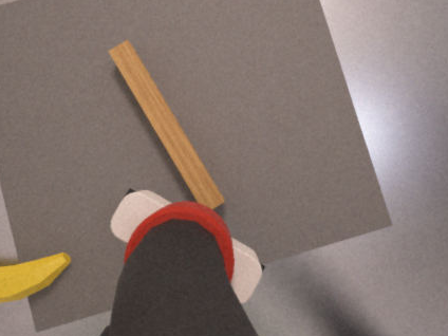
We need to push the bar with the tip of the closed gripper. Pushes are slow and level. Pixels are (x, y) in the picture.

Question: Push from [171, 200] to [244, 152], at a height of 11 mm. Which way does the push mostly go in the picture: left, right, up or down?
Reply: right

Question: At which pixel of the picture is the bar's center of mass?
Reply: [167, 126]

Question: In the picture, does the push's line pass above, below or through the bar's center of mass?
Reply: Below it

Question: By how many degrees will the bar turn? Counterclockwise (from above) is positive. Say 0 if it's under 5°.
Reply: 37
